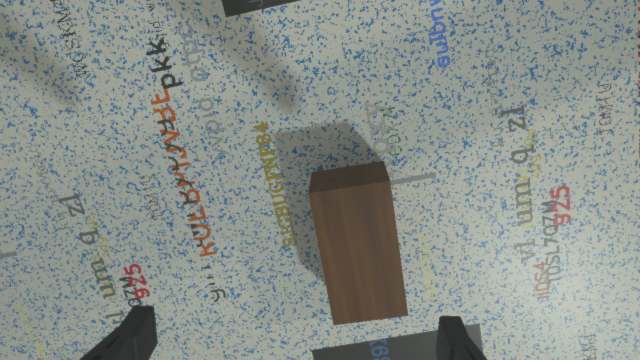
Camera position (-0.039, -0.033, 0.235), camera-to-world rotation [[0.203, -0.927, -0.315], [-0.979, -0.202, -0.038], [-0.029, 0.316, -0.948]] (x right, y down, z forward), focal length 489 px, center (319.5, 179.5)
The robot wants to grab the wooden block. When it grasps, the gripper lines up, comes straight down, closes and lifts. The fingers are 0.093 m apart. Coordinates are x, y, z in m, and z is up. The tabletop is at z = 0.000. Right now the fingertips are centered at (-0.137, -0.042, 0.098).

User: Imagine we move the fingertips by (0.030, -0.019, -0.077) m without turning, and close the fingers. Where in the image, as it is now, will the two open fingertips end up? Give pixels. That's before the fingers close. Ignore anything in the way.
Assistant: (261, 181) and (462, 186)

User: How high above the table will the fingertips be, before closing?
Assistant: 0.020 m

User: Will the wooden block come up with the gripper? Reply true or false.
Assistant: true

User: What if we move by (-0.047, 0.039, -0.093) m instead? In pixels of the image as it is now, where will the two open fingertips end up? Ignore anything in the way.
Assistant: (135, 282) and (307, 287)
